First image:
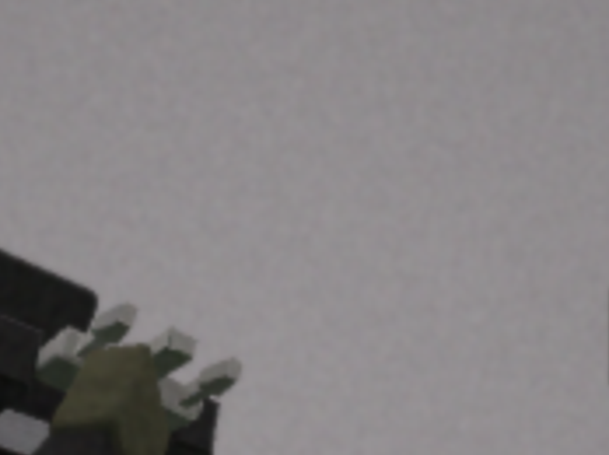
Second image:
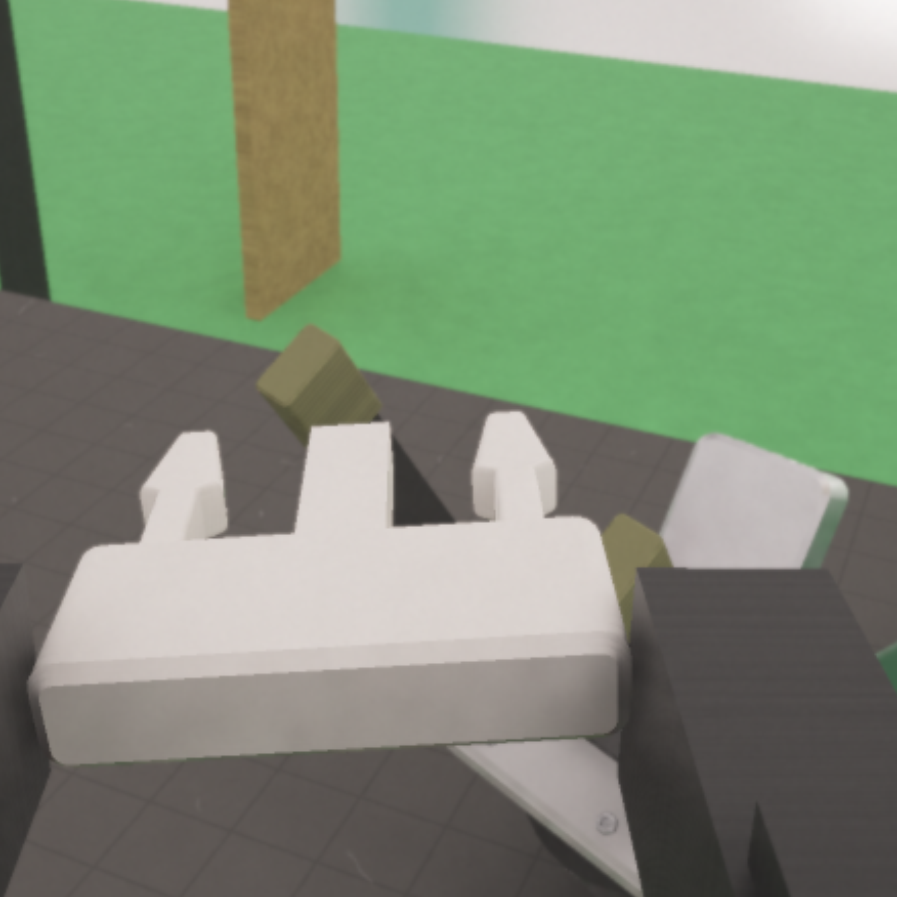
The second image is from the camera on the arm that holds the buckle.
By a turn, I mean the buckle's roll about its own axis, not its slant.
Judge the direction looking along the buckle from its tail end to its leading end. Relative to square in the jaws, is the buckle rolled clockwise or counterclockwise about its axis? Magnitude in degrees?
counterclockwise, 4°
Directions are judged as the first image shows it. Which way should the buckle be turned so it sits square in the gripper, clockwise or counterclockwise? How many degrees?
counterclockwise, 4°
